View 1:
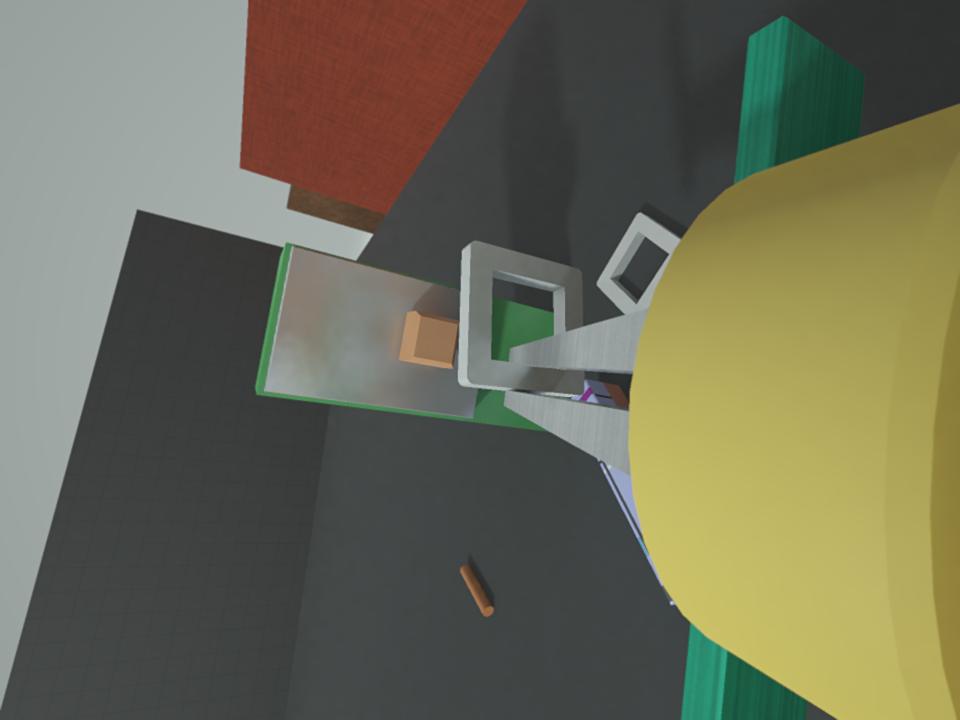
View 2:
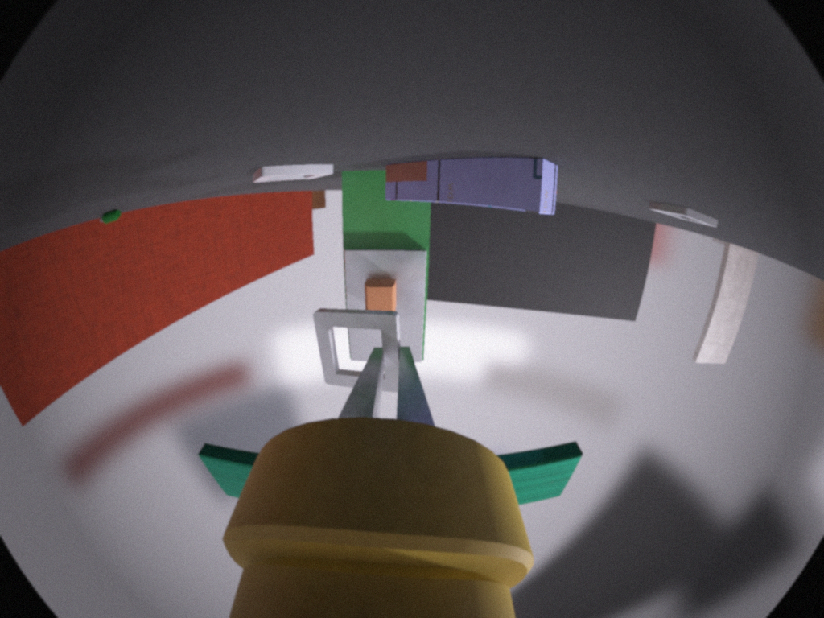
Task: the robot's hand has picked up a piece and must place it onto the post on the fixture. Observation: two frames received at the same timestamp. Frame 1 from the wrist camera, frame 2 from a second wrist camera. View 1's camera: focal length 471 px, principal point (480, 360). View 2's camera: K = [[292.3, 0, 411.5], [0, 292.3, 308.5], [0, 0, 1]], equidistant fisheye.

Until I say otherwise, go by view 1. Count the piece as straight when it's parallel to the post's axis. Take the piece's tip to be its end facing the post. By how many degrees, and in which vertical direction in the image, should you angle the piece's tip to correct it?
10° up
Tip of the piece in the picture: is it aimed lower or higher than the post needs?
lower
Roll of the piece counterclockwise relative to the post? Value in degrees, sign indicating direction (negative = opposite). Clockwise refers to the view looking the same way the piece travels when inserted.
3
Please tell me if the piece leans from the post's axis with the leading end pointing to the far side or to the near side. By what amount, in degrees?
5° to the near side
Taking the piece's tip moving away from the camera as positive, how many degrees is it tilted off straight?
-5°
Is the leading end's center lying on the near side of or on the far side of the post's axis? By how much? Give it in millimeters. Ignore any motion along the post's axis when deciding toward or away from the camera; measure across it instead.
0.6 mm to the far side
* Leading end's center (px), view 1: (519, 325)
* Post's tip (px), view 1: (436, 340)
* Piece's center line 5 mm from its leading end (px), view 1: (529, 321)
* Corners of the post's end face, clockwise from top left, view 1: (420, 315), (458, 324), (451, 363), (413, 356)
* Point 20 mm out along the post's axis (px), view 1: (454, 339)
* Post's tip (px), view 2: (379, 299)
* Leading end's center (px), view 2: (360, 348)
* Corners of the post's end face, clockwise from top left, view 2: (366, 287), (392, 287), (392, 310), (367, 310)
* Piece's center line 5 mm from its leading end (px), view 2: (356, 353)
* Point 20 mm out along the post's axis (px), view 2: (377, 309)
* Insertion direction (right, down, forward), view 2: [-0.01, -0.38, 0.93]
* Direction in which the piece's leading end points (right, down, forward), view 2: [0.18, -0.34, 0.92]
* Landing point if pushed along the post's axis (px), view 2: (374, 299)
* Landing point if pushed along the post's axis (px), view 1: (437, 331)
